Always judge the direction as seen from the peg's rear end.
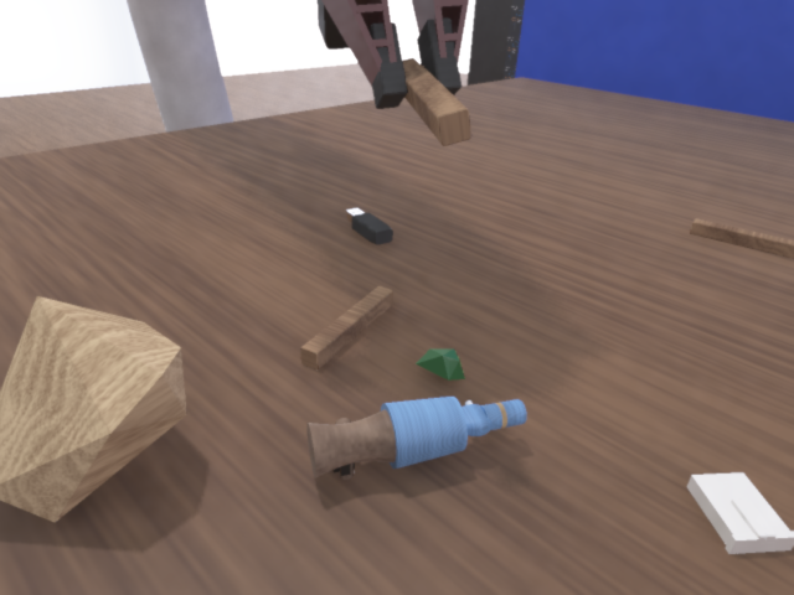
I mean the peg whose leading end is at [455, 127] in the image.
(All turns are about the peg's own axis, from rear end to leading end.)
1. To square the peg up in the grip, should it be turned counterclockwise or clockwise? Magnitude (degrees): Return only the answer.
Counterclockwise, 10.5 degrees

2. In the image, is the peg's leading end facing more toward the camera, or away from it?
Toward

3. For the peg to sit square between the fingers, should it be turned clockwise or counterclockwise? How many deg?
Counterclockwise, 10.5 degrees
